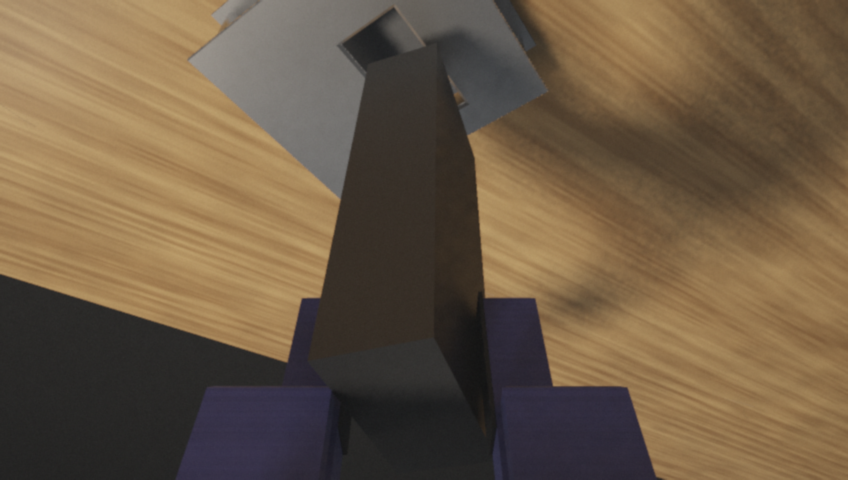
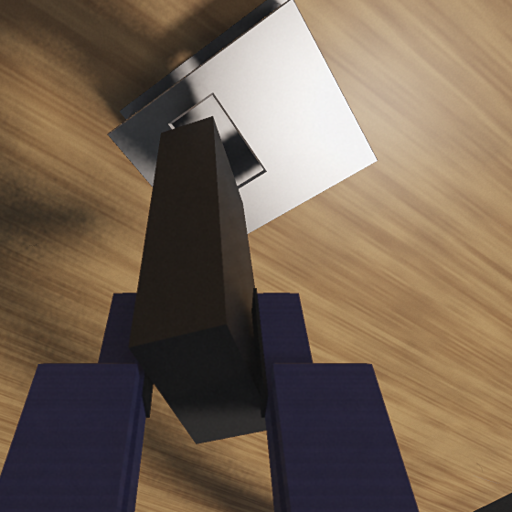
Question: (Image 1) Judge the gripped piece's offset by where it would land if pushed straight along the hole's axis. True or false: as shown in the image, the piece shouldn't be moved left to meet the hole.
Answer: False
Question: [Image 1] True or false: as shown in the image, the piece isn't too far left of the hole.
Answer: True
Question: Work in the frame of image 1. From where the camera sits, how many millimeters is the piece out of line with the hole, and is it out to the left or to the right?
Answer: 6.2 mm, to the right
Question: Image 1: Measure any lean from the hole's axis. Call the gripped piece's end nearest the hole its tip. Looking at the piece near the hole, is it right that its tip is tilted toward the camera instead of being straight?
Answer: No
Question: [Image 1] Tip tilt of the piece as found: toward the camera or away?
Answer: As found, the tip is tilted 4° away from the camera.
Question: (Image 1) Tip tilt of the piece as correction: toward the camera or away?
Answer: As correction, the tip should be tilted 4° toward the camera.
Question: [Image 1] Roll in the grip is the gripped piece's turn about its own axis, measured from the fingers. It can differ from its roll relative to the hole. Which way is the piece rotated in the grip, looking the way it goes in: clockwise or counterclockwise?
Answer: counterclockwise
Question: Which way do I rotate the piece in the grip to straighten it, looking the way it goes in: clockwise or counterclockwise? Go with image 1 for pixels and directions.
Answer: clockwise
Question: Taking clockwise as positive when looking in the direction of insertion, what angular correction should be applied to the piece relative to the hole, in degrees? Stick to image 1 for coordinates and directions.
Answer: -16°
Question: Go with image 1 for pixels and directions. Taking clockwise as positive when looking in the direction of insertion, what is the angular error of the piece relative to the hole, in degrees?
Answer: 16°
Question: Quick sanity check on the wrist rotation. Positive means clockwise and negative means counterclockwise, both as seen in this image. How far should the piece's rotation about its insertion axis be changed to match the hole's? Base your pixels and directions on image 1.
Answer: -16°
